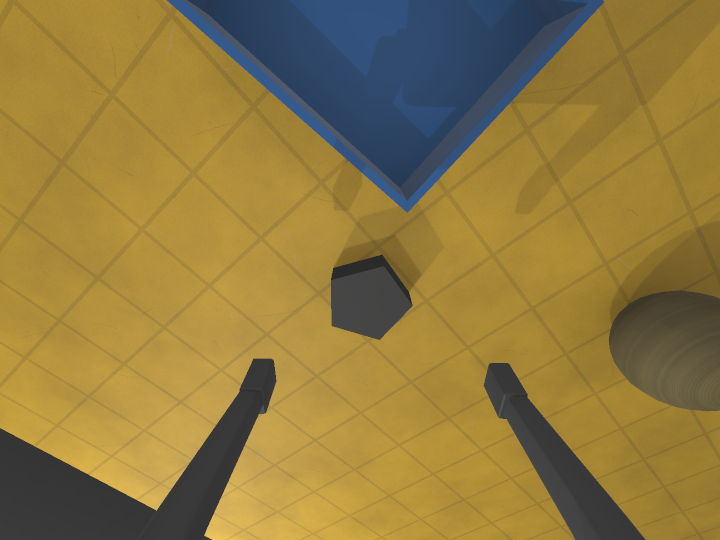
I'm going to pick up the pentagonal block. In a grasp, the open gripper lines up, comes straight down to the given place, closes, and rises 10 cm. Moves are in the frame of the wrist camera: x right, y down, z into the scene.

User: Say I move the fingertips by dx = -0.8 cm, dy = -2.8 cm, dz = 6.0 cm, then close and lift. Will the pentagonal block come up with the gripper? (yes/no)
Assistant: yes

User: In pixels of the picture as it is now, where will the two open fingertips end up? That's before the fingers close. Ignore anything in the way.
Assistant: [288, 294] and [435, 297]

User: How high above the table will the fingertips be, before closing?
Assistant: 0.9 cm

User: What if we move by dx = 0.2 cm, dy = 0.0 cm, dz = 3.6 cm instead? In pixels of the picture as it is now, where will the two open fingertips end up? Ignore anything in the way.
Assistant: [297, 349] and [463, 352]

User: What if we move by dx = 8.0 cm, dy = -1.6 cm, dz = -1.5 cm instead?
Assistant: [473, 341] and [708, 346]

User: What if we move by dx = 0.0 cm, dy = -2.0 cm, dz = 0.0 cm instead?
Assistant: [275, 324] and [485, 328]

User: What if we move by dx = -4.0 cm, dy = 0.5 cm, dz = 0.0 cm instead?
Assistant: [182, 382] and [392, 386]

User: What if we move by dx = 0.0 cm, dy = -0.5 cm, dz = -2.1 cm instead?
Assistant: [260, 374] and [508, 378]

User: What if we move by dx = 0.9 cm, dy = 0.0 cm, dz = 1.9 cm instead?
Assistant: [303, 358] and [488, 362]

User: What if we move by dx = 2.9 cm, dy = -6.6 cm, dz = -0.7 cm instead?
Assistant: [342, 215] and [564, 219]

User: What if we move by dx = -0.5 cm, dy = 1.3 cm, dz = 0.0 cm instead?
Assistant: [262, 400] and [473, 404]
